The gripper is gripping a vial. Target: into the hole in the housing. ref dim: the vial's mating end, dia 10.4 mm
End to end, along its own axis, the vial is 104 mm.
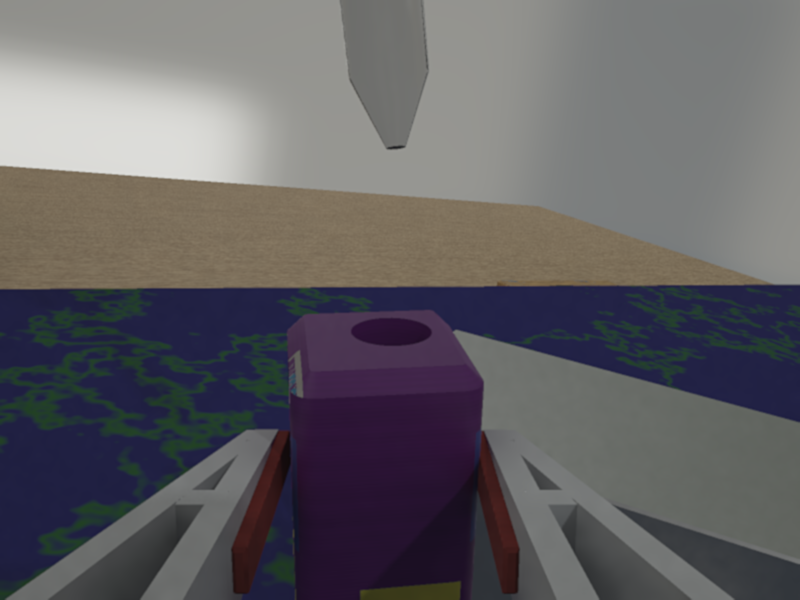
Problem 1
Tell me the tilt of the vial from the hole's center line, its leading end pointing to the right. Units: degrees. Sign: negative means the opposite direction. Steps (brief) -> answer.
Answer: Leading end at [395, 147]
10 mm back along its center line: [388, 69]
If it were straight, that would be at [397, 68]
The difference has a component of 9.1 px to the left
At about 7.81 px/mm, that's 9.1 / 7.81 = 1.2 mm
Its back end leans asin(1.2 / 10) = 7° that way, so its leading end points to the right
So: 7
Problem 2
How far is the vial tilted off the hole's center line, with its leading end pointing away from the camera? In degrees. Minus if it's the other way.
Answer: 4
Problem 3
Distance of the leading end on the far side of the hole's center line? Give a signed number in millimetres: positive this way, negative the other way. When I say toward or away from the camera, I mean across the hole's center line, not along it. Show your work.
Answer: Leading end at [395, 147], hole at [391, 331]
Gap along the axis ≈ 25.3 mm
Pushed straight in, it lands at [392, 327]
Its miss has a component of 4.1 px further from the camera
Scale that way ≈ 2.44 px/mm
Offset = 4.1 / 2.44 = 1.7 mm
So: 1.7
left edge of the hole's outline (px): [350, 330]
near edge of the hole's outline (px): [391, 346]
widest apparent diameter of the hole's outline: 81 px
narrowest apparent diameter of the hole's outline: 28 px
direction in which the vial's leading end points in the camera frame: [0.10, 0.92, 0.37]
